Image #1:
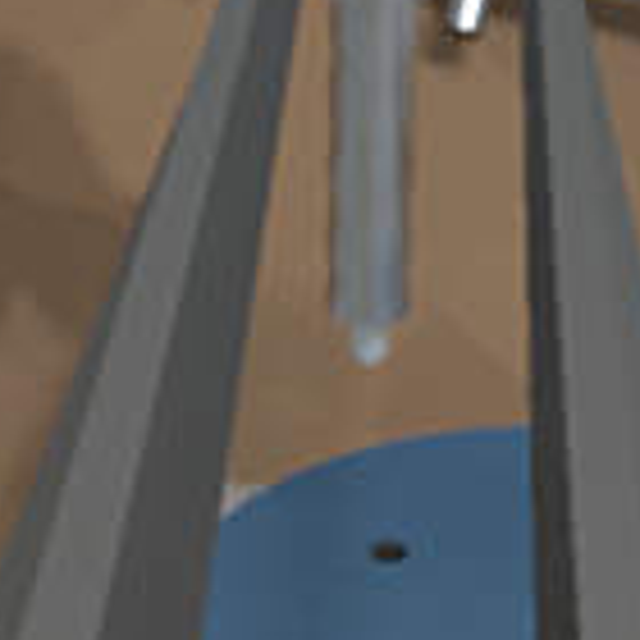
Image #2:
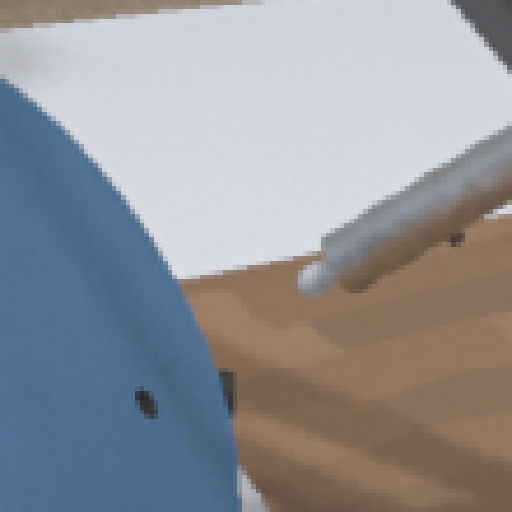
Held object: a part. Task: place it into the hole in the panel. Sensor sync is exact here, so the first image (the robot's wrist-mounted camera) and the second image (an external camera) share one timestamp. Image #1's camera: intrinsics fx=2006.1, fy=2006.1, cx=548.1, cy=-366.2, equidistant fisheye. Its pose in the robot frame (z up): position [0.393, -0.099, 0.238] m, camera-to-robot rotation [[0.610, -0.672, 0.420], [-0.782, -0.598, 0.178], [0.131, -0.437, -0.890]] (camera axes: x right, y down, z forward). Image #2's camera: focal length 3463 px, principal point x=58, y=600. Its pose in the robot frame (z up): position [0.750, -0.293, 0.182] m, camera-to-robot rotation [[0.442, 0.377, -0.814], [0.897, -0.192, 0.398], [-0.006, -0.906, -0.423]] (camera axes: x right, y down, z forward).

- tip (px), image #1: x=367, y=358
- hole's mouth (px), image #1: x=388, y=551
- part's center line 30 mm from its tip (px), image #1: x=372, y=78
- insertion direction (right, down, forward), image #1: [-0.05, 0.98, 0.18]
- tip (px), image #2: x=303, y=286
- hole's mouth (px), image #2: x=146, y=403
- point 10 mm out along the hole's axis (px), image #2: x=208, y=367
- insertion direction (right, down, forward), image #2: [-0.73, 0.41, 0.55]
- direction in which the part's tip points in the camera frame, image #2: [-0.73, 0.41, 0.55]
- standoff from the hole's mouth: 25.5 mm
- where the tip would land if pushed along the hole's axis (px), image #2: x=144, y=382
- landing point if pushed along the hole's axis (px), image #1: x=365, y=564

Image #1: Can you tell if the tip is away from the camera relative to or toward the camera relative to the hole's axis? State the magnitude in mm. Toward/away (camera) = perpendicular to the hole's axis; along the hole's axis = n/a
toward, 2.3 mm

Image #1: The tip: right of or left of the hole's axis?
left

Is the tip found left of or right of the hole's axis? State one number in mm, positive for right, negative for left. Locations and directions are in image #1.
-2.4

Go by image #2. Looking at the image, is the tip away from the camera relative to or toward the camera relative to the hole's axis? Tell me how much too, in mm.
away, 2.3 mm
